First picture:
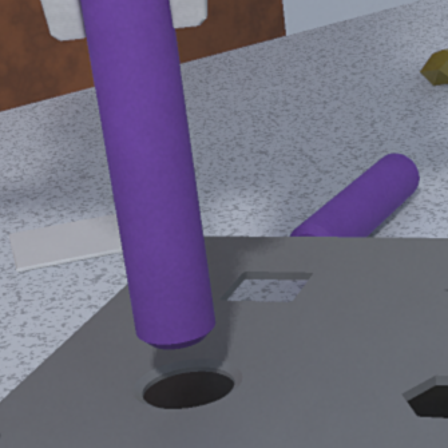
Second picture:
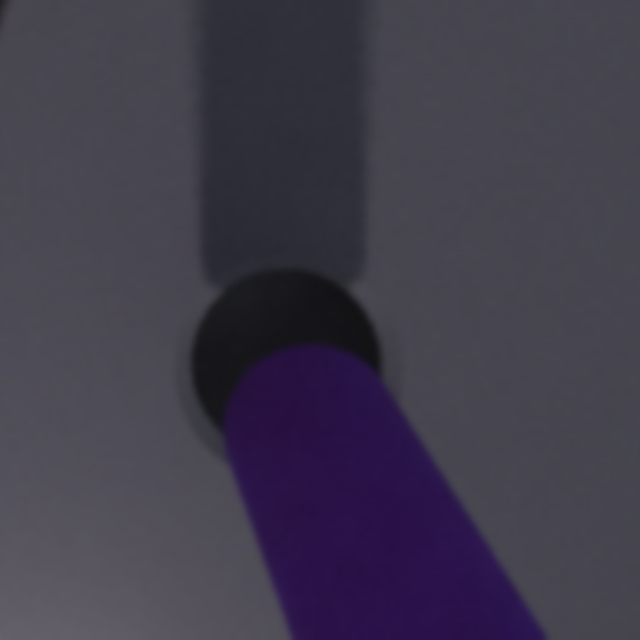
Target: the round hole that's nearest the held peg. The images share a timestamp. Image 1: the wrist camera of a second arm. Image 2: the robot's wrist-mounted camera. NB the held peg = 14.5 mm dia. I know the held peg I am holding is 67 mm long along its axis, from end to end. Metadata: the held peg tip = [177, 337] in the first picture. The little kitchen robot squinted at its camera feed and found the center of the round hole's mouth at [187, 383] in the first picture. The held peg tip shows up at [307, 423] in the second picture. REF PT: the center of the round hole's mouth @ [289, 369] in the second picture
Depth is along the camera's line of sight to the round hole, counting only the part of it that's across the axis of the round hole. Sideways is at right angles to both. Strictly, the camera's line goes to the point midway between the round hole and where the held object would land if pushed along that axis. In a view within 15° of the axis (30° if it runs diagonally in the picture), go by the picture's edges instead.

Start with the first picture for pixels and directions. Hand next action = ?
It's lined up and straight, so guide it straight in.
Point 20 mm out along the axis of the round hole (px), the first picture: [172, 282]
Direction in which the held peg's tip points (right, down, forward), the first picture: [0.11, 0.92, 0.38]
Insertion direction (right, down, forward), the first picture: [0.11, 0.92, 0.38]
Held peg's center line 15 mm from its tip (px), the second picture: [352, 515]
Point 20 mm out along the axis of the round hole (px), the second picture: [344, 477]
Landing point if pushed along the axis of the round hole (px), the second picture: [283, 375]
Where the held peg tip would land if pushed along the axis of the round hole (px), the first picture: [184, 384]
